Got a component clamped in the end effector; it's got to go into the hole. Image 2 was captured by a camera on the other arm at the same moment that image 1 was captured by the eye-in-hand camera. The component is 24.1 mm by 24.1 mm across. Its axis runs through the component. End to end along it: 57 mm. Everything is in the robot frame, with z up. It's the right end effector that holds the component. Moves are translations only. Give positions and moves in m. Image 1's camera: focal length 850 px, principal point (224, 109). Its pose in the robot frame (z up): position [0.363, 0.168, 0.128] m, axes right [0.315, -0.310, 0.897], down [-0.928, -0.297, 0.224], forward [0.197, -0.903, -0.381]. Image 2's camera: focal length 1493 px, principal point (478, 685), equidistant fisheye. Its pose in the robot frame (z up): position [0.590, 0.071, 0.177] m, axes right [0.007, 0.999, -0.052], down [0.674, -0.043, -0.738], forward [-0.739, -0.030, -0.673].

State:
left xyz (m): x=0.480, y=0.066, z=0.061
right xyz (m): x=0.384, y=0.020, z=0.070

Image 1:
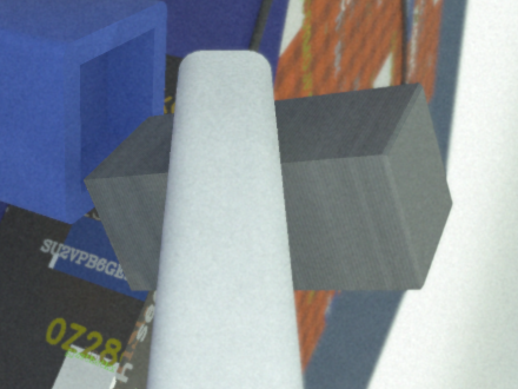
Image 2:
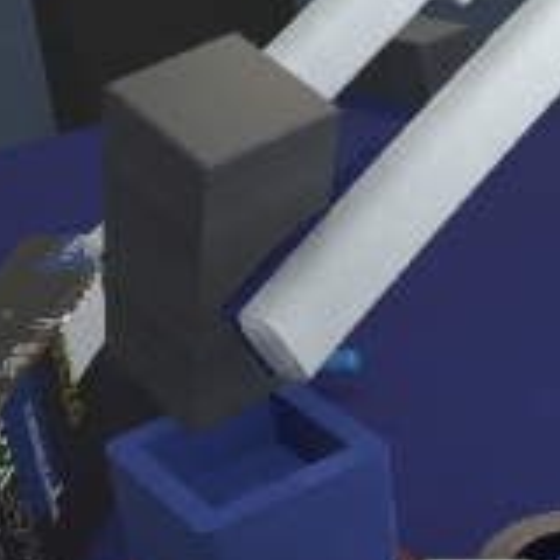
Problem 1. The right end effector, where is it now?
x=0.384, y=0.020, z=0.070

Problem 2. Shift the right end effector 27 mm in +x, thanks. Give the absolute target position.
x=0.411, y=0.020, z=0.070
